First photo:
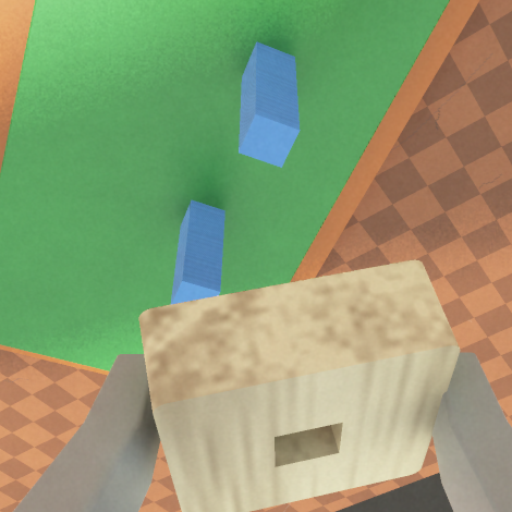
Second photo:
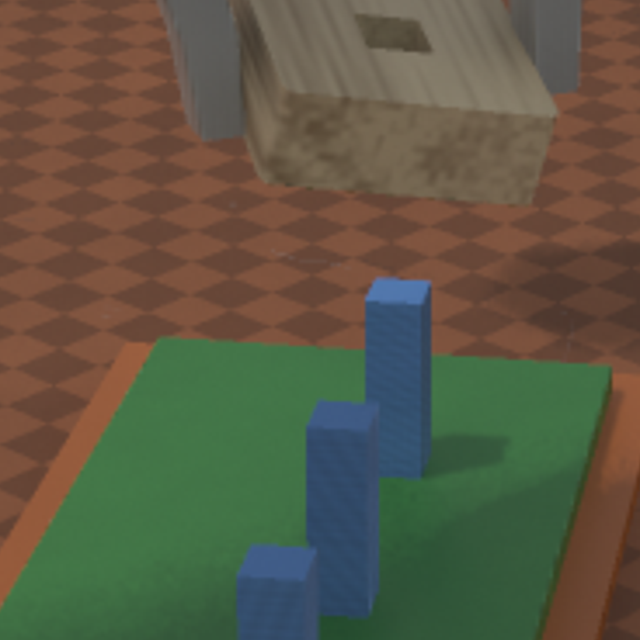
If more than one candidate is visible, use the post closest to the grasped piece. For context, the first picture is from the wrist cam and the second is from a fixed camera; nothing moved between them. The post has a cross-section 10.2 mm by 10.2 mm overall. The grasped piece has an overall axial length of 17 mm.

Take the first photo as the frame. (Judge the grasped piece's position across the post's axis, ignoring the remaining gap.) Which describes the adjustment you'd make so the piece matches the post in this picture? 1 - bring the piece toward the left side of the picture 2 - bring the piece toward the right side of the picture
1

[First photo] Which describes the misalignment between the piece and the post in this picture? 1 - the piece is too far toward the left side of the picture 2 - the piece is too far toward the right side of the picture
2

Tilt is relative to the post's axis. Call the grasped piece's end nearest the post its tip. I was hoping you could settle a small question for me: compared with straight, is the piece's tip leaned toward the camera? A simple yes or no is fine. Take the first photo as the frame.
Yes

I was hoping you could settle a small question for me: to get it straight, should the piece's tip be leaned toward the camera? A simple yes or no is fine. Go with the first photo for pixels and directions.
No

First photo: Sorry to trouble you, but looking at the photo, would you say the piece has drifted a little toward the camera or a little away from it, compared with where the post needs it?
away

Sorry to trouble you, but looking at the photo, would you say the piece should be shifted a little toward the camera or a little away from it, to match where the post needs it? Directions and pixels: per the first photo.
toward

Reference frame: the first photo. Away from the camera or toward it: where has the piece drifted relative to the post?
Away from it

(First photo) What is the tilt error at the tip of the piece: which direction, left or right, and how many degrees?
Left, 12°

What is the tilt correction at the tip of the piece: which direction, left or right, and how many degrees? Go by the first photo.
Right, 12°

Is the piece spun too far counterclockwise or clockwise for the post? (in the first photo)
Counterclockwise

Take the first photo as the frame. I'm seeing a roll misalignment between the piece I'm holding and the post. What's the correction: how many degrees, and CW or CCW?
24° CW

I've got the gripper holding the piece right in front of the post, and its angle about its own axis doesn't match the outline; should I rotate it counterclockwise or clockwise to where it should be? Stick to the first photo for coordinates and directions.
Rotate it 24° clockwise.
